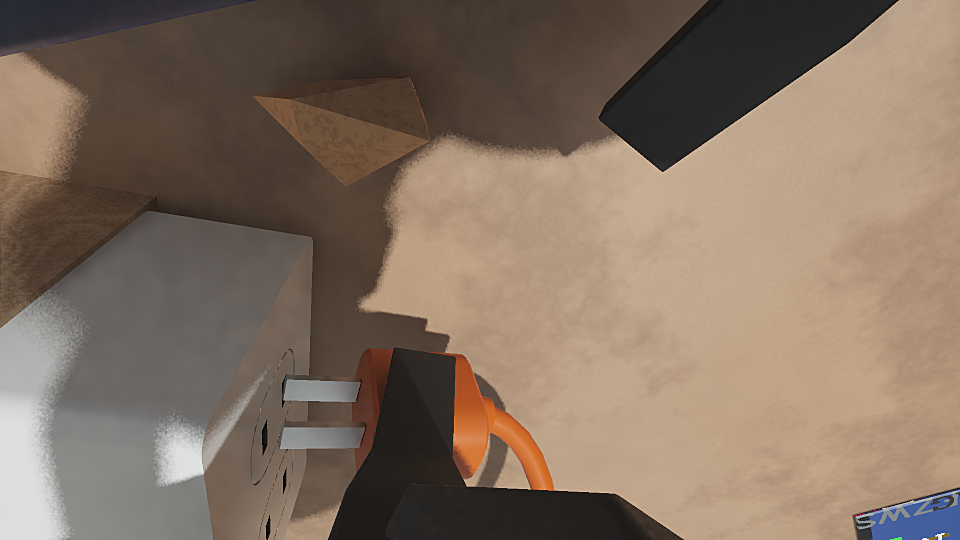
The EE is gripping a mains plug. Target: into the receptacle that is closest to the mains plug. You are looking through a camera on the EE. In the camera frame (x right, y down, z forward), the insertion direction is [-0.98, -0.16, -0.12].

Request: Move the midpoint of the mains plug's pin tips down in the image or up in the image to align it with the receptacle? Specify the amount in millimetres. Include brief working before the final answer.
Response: Tip at (281, 410), receptacle at (275, 413)
Gap along the axis ≈ 2.1 mm
Pushed straight in, it lands at (271, 408)
Its miss has a component of 3.9 px up in the image
Scale that way ≈ 5.07 px/mm
Offset = 3.9 / 5.07 = 0.8 mm
Answer: 0.8 mm down
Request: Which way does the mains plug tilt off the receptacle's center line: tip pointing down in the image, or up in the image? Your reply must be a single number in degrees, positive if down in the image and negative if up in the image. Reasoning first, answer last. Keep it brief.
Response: Tip at (281, 410)
30 mm back along its center line: (421, 412)
If it were straight, that would be at (426, 427)
The difference has a component of 15.2 px up in the image
At about 4.75 px/mm, that's 15.2 / 4.75 = 3.2 mm
Its rear end leans asin(3.2 / 30) = 6° that way, so its tip points down in the image
Answer: 6
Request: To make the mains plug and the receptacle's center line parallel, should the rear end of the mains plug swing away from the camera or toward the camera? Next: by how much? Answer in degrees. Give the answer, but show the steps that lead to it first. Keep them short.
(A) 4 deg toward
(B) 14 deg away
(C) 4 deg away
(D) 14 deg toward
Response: If it were straight, the mains plug would be seen about 79° from end-on
It's seen about 93° from end-on
Its rear end leans 93 - 79 = 14° away from the camera, so its tip points toward the camera
Answer: D
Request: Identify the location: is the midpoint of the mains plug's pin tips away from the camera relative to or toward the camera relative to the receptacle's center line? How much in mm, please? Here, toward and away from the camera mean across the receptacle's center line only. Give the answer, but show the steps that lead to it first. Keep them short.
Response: Tip at (281, 410), receptacle at (275, 413)
Gap along the axis ≈ 2.1 mm
Pushed straight in, it lands at (271, 408)
Its miss has a component of 4.5 px toward the camera
Scale that way ≈ 1.06 px/mm
Offset = 4.5 / 1.06 = 4.2 mm
Answer: 4.2 mm toward
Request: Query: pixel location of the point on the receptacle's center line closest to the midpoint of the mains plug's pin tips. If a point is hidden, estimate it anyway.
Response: (285, 414)
